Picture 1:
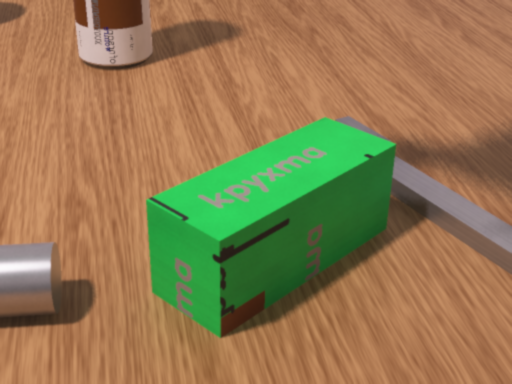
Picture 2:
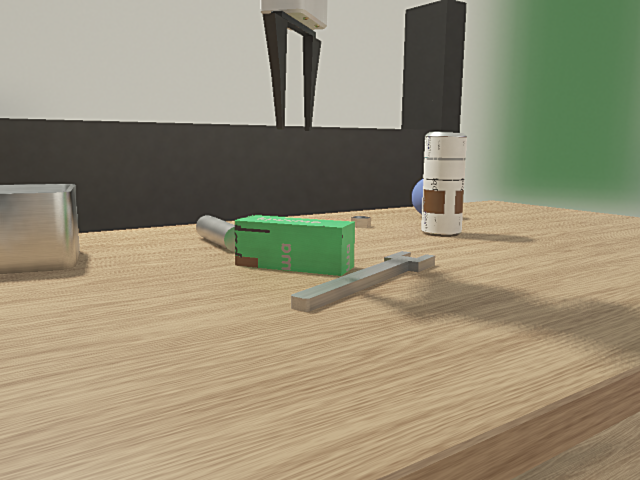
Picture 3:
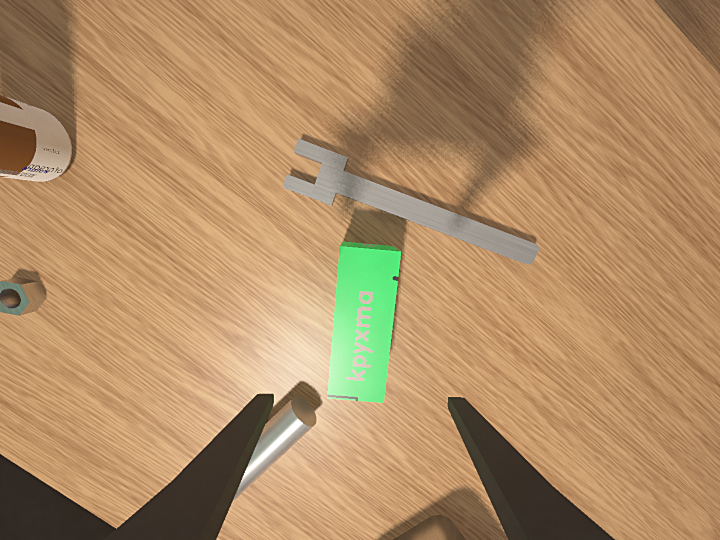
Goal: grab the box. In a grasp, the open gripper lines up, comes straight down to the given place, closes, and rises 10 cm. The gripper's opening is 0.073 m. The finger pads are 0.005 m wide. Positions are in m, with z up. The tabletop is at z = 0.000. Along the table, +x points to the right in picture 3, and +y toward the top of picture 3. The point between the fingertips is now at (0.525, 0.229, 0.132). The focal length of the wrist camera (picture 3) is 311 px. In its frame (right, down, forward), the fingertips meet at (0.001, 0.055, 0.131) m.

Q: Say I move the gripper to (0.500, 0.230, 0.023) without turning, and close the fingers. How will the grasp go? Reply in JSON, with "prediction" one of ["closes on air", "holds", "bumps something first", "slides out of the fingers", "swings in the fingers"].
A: {"prediction": "bumps something first"}
